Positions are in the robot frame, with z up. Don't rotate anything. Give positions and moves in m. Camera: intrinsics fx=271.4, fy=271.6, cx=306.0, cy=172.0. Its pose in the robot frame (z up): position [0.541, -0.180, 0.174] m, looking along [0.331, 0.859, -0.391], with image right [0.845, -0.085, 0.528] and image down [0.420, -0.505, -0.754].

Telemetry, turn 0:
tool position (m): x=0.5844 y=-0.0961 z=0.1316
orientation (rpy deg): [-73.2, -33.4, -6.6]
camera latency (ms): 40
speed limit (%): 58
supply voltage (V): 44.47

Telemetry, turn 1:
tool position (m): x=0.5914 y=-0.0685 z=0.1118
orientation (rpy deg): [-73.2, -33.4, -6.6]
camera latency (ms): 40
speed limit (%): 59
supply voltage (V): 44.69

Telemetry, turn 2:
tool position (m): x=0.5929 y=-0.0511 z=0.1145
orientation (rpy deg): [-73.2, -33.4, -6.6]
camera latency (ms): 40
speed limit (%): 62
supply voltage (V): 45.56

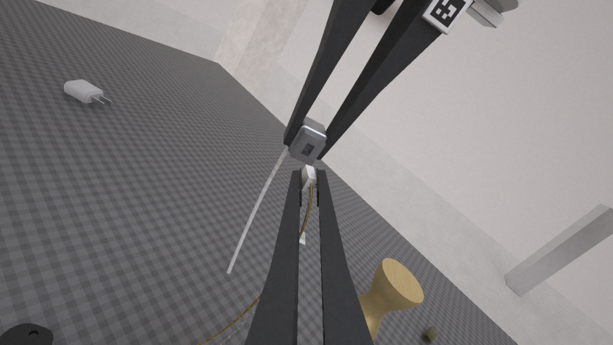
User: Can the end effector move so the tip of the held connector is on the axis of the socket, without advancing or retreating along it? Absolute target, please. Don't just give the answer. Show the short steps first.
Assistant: Now at x=0.5929 y=-0.0511 z=0.1145
Move by x=-0.0002 y=-0.0003 z=0.0030
x: 0.5929 - 0.0002 = 0.5927
y: -0.0511 - 0.0003 = -0.0514
z: 0.1145 + 0.0030 = 0.1175
So: x=0.5927 y=-0.0514 z=0.1175

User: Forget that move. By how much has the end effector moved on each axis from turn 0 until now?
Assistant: x=0.0085 y=0.0450 z=-0.0171

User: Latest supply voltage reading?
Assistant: 45.56 V
